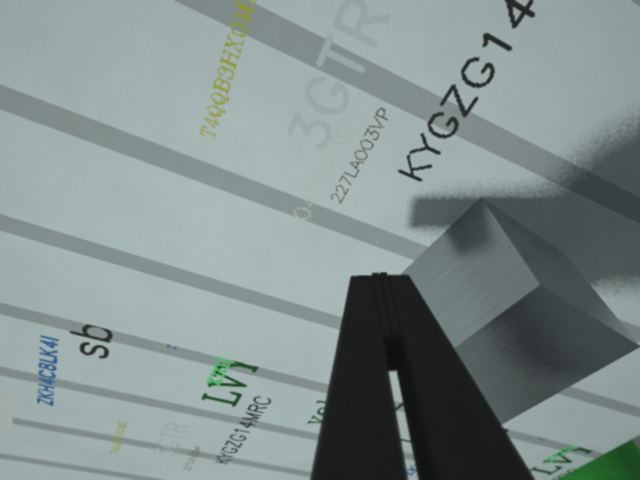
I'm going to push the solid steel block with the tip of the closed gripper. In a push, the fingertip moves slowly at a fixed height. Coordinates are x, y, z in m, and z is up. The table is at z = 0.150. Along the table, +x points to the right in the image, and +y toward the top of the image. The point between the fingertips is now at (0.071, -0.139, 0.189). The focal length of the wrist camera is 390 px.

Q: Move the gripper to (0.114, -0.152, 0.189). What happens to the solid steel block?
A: It slides, and turns clockwise by about 25° (seen from above).

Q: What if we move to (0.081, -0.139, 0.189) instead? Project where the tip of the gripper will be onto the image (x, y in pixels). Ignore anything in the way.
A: (412, 288)

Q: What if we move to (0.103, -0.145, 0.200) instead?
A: (501, 330)
